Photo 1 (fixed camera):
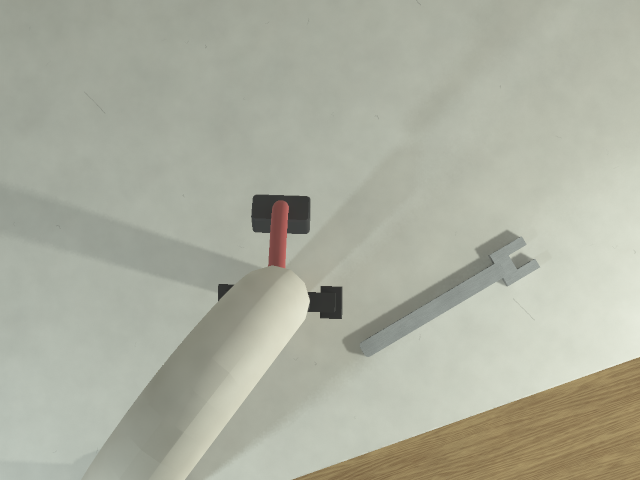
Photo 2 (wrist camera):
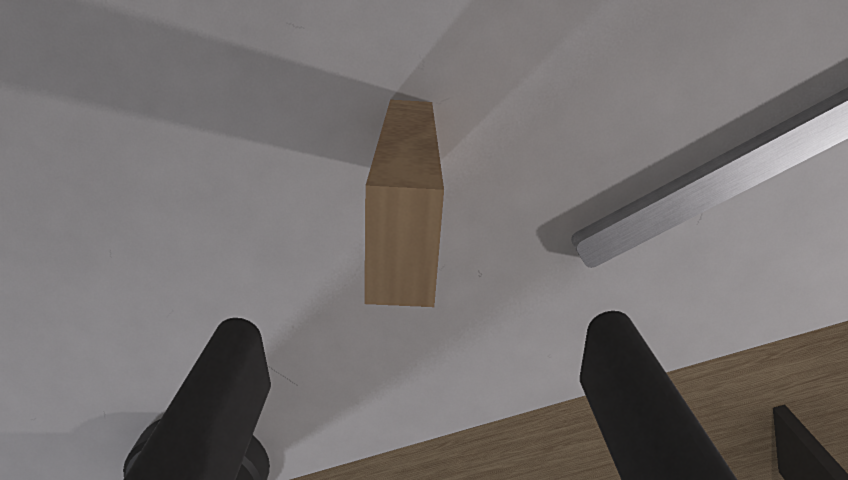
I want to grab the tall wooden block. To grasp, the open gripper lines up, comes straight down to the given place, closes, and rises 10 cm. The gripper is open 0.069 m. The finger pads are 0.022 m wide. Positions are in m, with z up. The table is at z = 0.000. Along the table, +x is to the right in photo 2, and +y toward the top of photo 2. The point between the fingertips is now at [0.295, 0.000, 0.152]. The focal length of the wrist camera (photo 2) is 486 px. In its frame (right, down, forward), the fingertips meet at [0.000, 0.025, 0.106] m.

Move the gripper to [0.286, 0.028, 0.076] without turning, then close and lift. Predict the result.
It's held firmly, and lifts cleanly.
